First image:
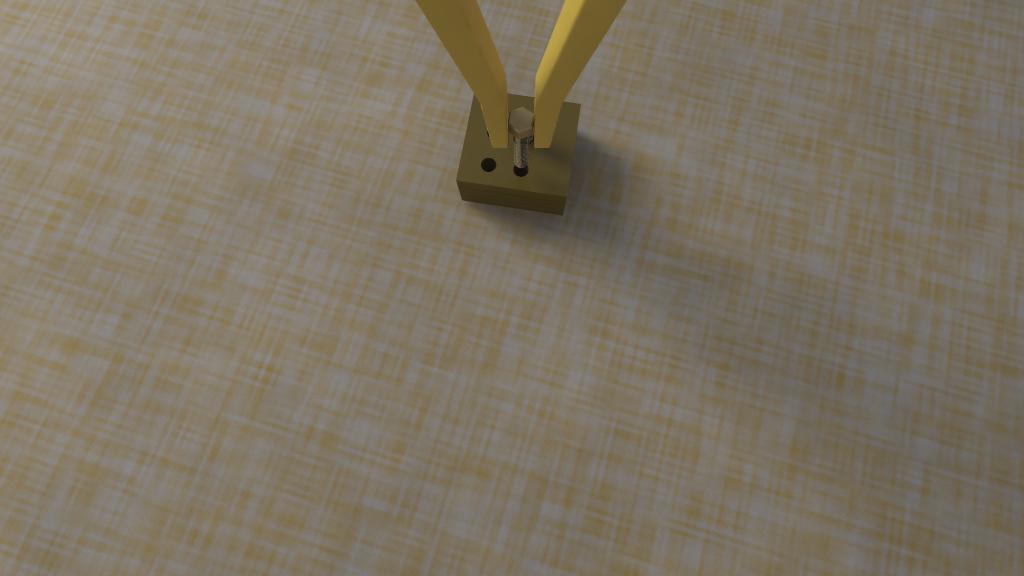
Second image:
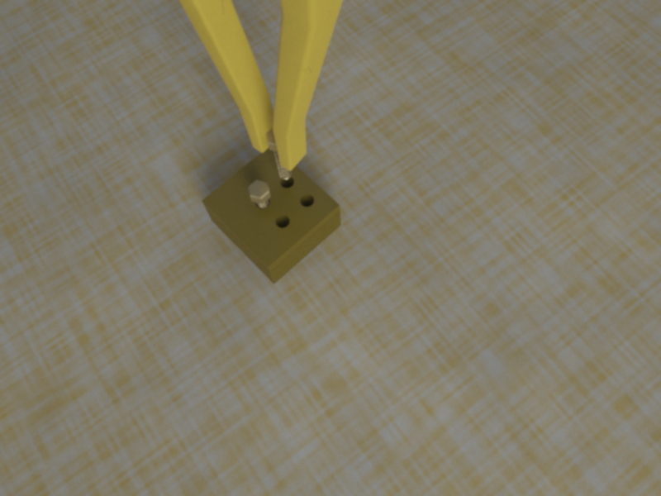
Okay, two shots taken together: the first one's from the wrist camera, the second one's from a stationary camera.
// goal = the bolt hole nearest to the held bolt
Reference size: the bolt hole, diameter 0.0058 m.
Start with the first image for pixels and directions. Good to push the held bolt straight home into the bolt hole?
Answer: Yes. It's lined up and straight, so slide it straight in.
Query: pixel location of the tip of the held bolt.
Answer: [521, 162]
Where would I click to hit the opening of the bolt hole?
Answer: [521, 169]
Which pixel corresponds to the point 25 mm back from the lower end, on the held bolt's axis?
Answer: [521, 124]
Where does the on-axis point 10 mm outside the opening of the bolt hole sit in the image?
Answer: [520, 156]
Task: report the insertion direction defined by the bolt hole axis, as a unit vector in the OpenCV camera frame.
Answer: [0.00, 0.23, 0.97]
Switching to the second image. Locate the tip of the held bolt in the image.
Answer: [285, 174]
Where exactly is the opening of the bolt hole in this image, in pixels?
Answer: [287, 182]
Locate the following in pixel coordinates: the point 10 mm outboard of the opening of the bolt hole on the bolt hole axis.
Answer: [284, 169]
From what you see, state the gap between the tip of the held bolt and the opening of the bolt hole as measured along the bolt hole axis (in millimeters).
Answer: 6 mm
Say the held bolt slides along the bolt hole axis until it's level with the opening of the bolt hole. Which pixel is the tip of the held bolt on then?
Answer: [286, 181]
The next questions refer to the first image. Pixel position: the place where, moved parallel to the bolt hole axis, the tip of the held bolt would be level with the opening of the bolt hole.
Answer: [521, 169]
